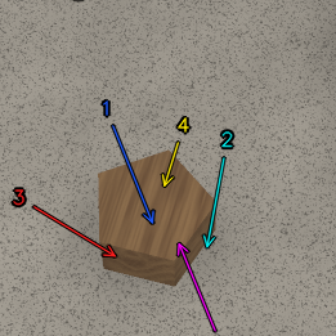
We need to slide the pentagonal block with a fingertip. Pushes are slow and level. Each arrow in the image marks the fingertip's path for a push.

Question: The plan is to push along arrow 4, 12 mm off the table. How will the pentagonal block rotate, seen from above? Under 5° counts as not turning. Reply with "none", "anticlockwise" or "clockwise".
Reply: none
